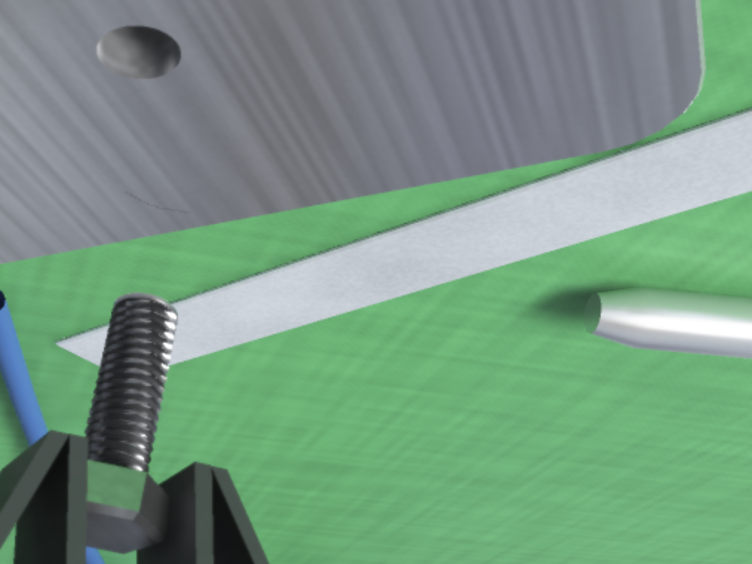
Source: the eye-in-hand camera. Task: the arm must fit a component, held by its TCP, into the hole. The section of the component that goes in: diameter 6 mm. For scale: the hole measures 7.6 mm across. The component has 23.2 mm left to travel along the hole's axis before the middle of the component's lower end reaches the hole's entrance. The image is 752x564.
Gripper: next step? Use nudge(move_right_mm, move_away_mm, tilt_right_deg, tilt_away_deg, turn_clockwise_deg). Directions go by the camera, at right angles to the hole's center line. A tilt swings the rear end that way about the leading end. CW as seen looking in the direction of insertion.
nudge(-1.6, -4.5, 8, 4, 0)
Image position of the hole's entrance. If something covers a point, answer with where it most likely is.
(139, 53)
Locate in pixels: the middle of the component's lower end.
(146, 309)
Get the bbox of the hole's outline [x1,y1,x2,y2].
[96, 25, 181, 78]
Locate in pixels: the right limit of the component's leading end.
(178, 315)
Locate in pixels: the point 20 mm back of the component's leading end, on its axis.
(102, 517)
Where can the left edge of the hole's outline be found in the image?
(96, 50)
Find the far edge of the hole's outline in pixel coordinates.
(138, 78)
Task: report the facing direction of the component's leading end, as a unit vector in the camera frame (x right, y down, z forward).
[0.16, -0.91, 0.39]
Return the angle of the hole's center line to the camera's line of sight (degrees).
53.4 degrees
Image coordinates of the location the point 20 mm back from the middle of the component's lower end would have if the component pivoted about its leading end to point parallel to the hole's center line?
(137, 527)
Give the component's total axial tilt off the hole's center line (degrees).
9.3 degrees
